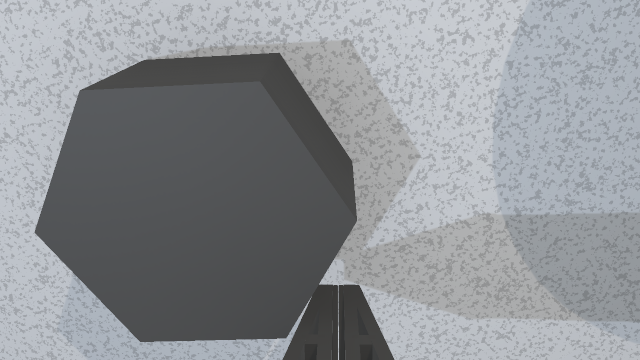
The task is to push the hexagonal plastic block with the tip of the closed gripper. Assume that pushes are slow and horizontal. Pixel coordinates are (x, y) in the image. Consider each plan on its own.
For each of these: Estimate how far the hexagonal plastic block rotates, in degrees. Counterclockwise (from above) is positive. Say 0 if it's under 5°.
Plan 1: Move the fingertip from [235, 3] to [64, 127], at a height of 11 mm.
25
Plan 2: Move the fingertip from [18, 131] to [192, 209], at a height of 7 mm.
32
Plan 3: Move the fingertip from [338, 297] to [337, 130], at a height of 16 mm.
23
